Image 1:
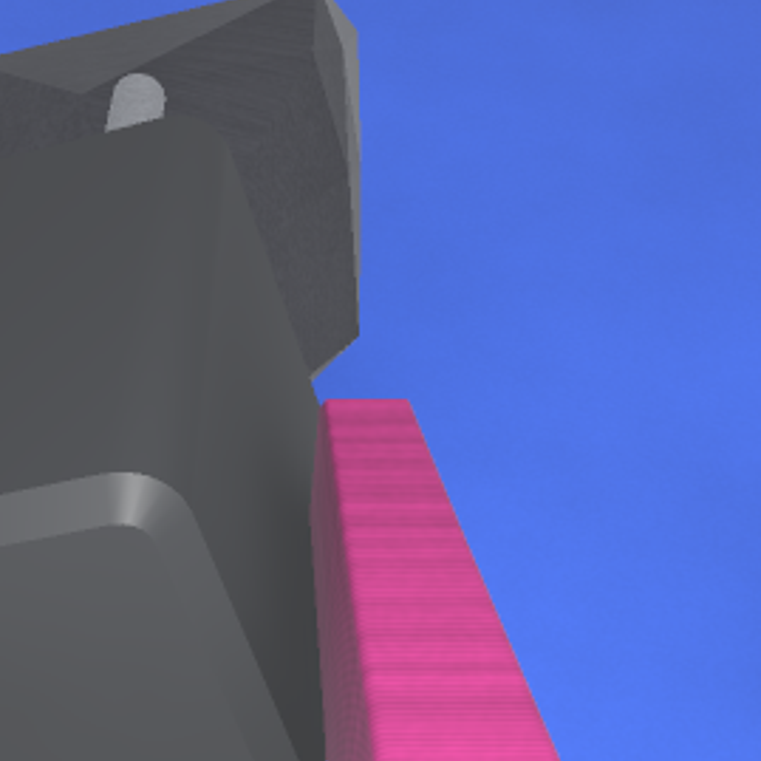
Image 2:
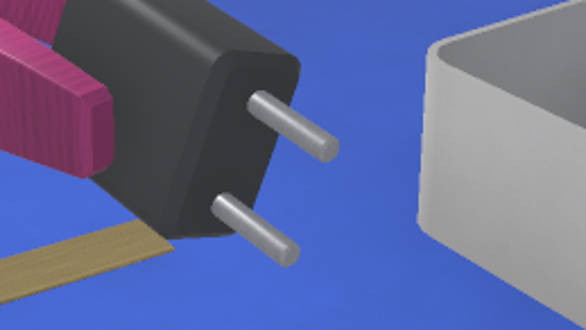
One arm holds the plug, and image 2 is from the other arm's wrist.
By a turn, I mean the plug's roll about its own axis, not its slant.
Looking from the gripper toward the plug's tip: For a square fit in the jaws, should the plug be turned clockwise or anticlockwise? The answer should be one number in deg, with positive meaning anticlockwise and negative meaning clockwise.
-19.0
